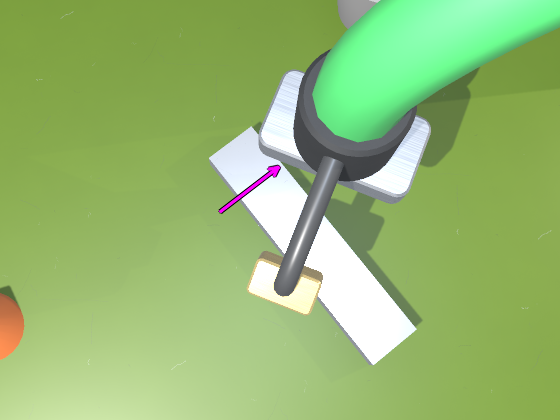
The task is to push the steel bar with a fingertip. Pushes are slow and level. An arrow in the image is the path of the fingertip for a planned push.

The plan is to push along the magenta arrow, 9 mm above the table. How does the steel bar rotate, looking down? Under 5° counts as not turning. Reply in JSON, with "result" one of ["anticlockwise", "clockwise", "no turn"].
{"result": "clockwise"}
